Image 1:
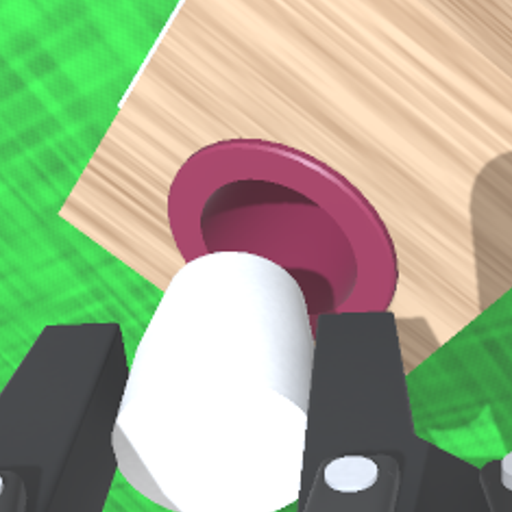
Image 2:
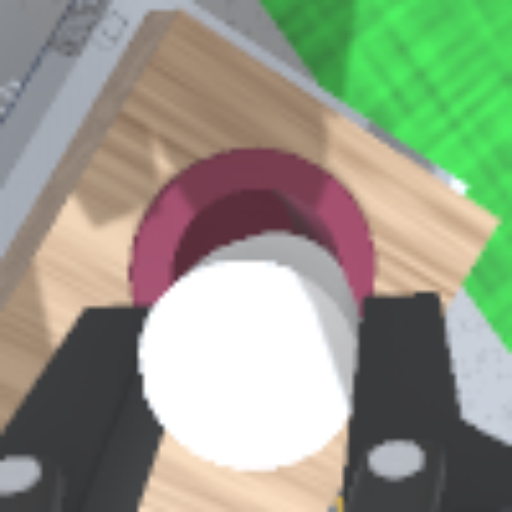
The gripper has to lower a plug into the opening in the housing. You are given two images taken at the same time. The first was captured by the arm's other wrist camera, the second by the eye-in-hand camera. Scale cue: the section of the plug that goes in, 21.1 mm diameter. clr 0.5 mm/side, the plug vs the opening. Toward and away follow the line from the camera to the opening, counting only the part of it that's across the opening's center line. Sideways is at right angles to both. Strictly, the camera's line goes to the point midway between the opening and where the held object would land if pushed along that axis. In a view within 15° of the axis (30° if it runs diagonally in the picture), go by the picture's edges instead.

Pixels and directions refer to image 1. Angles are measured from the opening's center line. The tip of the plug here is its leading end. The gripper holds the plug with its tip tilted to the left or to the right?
The tip is tilted to the left.

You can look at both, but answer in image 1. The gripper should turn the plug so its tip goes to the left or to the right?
So the tip goes to the right.

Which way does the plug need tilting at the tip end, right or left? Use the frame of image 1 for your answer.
Right

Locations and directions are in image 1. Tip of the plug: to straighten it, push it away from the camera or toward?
Toward

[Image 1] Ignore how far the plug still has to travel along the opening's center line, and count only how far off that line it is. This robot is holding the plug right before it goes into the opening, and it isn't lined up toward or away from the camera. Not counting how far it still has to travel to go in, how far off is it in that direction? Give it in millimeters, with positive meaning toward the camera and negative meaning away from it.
+1.1 mm

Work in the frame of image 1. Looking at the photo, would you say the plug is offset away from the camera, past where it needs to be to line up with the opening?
No
